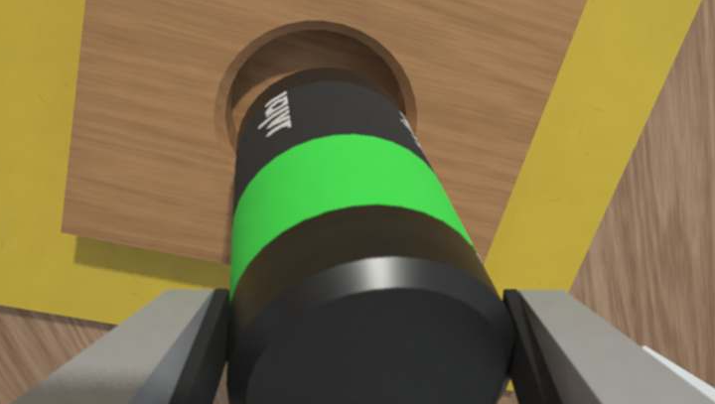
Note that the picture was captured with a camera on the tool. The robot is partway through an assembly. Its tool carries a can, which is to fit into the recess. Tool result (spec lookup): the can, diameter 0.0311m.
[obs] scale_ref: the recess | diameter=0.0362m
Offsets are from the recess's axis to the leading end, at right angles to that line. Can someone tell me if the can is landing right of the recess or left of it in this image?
It's landing right of it.
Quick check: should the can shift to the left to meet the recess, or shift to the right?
It should shift to the left.
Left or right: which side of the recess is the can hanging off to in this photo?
right
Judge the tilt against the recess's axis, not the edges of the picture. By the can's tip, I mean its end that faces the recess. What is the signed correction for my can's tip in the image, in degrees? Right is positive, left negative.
4°
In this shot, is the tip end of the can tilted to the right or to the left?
It's tilted to the left.
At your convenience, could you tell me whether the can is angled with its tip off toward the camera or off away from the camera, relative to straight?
Toward
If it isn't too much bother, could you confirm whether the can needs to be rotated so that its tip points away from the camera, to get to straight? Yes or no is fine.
Yes
